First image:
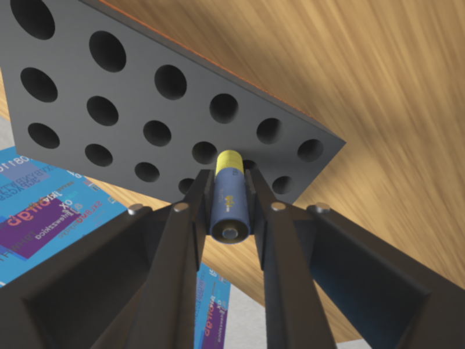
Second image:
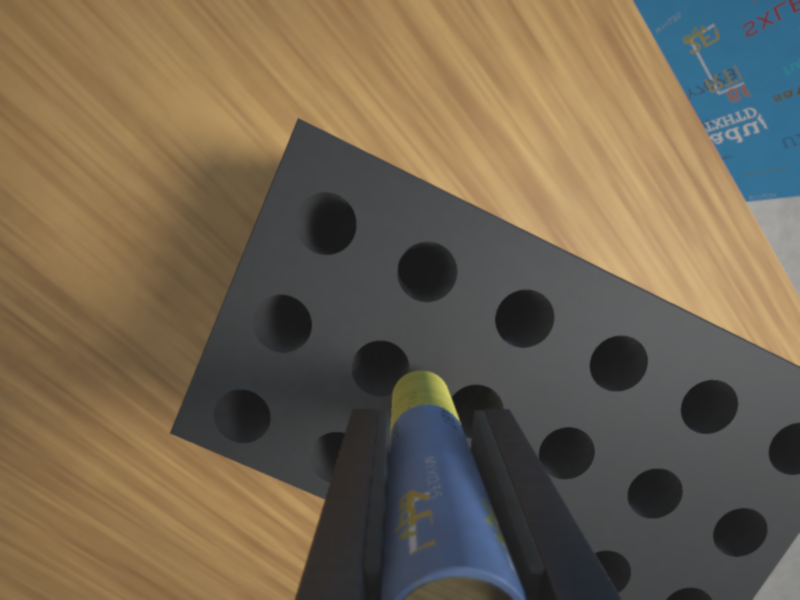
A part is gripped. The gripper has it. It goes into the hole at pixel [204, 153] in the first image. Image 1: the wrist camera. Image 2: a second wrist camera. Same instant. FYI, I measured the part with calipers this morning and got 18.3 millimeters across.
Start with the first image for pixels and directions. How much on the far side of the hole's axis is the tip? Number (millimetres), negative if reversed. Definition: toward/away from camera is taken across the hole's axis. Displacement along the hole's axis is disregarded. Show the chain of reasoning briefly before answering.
The first image: tip at (229, 161), hole at (204, 153)
The second image: tip at (420, 397), hole at (475, 411)
Let g be the gap along the axis, d the offset away from the first image's camera, and s the offset to the right in the first image
s ≈ 18.9 mm
In the first image it looks 0.6 mm out along the axis: 0.46 g + 0.88 d - 0.13 s = 0.6
In the second image it looks -10.9 mm out along the axis: 0.49 g - 0.71 d - 0.5 s = -10.9
Solving: g = 1.2 mm, d = 2.9 mm
Final answer: 2.9
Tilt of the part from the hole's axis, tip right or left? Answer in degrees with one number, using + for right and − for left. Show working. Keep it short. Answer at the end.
Tip at (229, 161)
50 mm back along its center line: (229, 208)
If it were straight, that would be at (229, 208)
The difference has a component of 0.0 px left
At about 1.94 px/mm, that's 0.0 / 1.94 = 0.0 mm
Its tail end leans asin(0.0 / 50) = 0° that way
Final answer: 0
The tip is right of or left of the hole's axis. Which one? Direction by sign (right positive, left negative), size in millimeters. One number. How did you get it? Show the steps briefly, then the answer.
Tip at (229, 161), hole at (204, 153)
Gap along the axis ≈ 1.2 mm
Pushed straight in, it lands at (229, 160)
Its miss has a component of 25.6 px right
Scale that way ≈ 1.36 px/mm
Offset = 25.6 / 1.36 = 18.8 mm
Final answer: 18.8
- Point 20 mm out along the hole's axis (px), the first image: (201, 167)
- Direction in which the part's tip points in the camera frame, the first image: [-0.01, -0.55, 0.84]
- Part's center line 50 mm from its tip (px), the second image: (440, 529)
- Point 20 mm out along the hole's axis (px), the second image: (493, 448)
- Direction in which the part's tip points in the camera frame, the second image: [0.00, -0.12, 0.99]
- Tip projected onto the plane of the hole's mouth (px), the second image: (420, 395)
